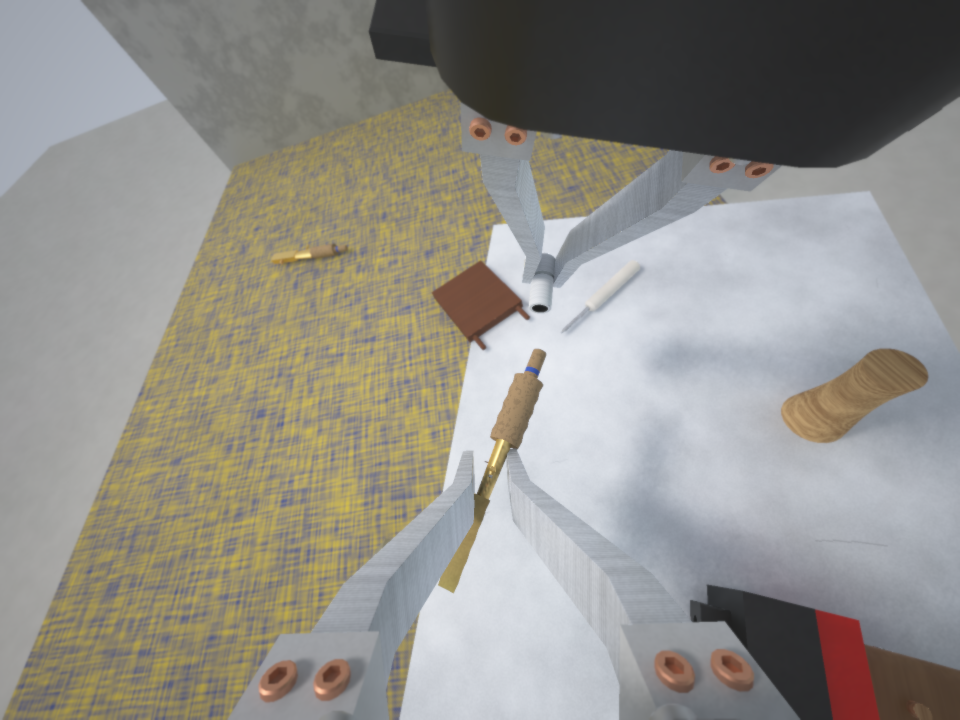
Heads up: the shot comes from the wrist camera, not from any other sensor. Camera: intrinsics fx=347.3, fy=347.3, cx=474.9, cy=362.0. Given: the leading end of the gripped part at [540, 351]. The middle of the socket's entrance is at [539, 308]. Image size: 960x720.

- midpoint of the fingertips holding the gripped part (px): [490, 466]
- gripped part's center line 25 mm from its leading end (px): [519, 402]
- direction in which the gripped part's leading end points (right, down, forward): [0.40, -0.86, 0.32]
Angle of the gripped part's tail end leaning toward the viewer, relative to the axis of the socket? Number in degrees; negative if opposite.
3.4
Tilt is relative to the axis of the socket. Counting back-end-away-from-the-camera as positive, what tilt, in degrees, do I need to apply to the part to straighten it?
3.4 degrees
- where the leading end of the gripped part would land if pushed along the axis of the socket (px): [543, 309]
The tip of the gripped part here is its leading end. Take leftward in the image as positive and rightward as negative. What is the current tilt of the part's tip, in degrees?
-14.9°
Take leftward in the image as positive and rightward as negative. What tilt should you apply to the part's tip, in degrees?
14.9°
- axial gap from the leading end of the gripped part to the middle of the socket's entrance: 21 mm
